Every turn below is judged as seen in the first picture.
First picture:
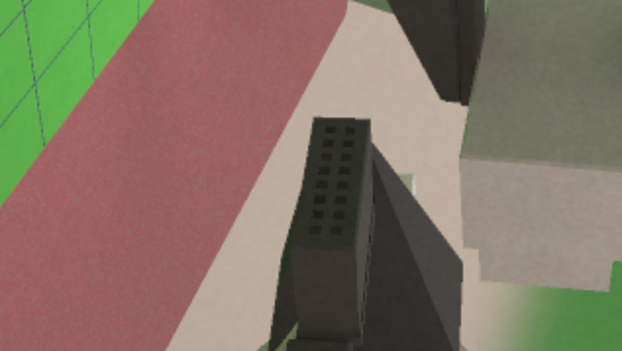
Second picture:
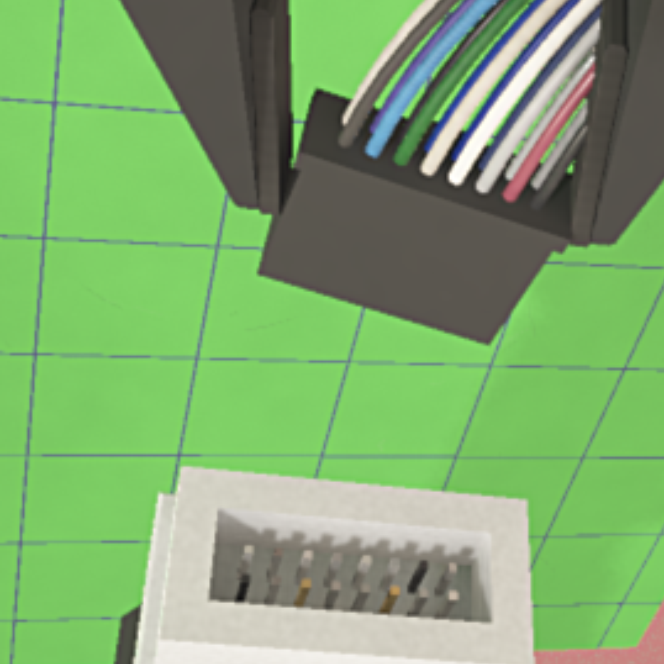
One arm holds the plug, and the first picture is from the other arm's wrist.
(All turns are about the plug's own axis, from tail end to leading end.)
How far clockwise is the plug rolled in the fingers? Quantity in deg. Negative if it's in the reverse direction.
-1.2
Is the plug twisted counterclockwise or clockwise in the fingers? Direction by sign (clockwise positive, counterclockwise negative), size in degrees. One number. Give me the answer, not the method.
-1.2
